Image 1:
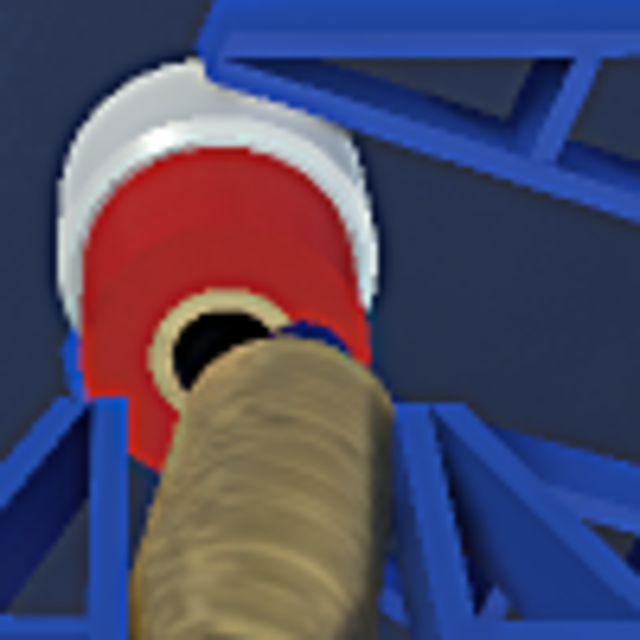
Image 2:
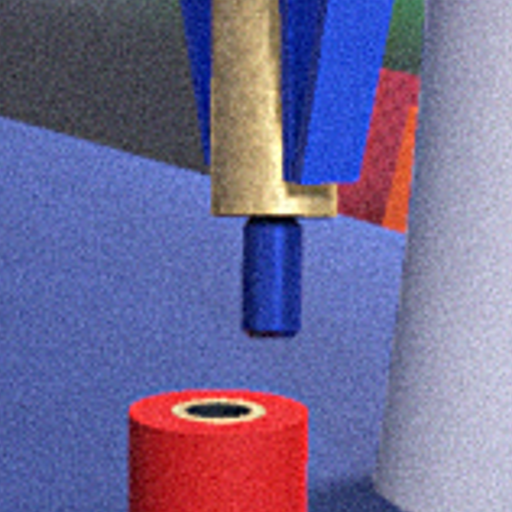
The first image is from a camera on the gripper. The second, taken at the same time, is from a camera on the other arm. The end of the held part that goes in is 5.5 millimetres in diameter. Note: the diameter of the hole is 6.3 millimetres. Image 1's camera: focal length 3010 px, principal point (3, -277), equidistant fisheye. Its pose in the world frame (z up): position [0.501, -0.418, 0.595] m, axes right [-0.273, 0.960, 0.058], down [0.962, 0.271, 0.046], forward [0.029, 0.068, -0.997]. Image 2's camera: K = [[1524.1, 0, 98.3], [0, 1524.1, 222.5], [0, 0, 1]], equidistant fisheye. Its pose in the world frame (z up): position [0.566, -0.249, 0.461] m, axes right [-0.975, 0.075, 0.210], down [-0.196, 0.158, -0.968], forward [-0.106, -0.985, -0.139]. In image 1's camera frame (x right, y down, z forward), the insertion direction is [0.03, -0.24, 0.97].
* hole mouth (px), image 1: (225, 357)
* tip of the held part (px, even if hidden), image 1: (304, 362)
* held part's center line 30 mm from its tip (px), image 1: (254, 601)
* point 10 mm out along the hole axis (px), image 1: (232, 437)
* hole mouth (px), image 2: (218, 410)
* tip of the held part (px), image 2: (271, 338)
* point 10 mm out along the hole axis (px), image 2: (219, 304)
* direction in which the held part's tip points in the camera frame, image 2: [-0.02, 1.00, -0.03]
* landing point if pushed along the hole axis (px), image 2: (269, 417)
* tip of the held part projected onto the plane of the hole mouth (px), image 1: (296, 306)
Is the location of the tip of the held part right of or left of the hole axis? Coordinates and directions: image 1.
right
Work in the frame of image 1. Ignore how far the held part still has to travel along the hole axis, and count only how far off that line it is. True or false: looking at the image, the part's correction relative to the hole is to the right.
False
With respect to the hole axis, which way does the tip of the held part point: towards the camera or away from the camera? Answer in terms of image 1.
away
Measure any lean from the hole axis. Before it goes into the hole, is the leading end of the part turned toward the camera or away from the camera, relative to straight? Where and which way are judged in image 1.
away
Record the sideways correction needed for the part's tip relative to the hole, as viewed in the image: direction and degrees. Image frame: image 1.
Left, 7°
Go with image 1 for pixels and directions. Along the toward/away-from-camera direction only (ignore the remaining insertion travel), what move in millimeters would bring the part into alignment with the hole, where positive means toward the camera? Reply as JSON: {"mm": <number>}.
{"mm": -2.8}
